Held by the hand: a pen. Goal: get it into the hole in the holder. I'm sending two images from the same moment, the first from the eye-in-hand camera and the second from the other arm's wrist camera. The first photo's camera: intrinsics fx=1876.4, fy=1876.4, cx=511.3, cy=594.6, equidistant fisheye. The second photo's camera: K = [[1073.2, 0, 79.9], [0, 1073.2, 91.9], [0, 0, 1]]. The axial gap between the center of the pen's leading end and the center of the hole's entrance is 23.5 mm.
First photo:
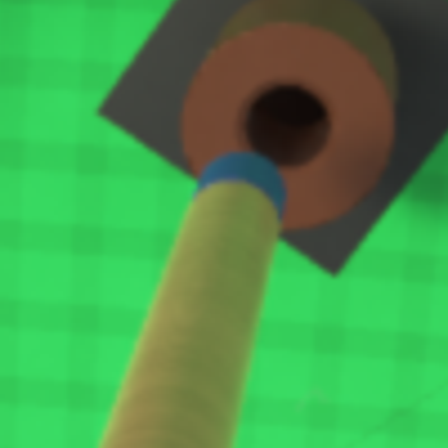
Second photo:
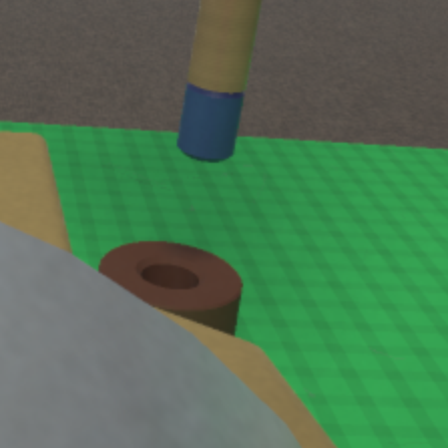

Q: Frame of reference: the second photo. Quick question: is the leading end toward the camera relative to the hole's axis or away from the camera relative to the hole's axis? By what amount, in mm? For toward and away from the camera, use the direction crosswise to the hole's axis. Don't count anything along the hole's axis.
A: Toward, 2.6 mm
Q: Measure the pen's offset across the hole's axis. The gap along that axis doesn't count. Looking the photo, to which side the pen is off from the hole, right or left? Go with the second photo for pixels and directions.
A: Right
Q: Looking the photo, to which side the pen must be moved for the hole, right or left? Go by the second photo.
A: Left
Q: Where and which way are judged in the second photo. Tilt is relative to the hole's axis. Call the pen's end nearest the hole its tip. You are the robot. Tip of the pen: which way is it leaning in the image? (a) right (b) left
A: b
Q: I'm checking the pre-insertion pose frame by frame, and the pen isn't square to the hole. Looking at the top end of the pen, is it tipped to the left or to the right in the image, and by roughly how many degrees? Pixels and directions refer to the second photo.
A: To the right, about 2°
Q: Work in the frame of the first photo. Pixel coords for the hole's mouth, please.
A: [287, 128]
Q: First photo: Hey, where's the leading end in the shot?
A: [242, 192]
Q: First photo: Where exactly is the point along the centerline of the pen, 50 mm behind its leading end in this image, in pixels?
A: [192, 362]
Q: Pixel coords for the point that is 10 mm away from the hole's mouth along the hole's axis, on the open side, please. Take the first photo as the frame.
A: [281, 147]
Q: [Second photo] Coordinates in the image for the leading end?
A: [204, 153]
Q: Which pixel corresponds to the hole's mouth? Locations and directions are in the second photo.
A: [170, 272]
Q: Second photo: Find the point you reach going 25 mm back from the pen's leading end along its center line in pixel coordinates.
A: [229, 6]
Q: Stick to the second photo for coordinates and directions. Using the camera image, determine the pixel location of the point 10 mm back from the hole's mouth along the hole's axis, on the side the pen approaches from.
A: [178, 219]
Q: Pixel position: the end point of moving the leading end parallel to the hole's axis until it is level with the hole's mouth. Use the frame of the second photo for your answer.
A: [185, 281]
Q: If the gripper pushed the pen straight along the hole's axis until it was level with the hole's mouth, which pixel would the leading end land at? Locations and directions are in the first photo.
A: [259, 143]
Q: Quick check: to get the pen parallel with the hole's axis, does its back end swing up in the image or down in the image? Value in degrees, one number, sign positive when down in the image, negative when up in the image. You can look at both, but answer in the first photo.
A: -2
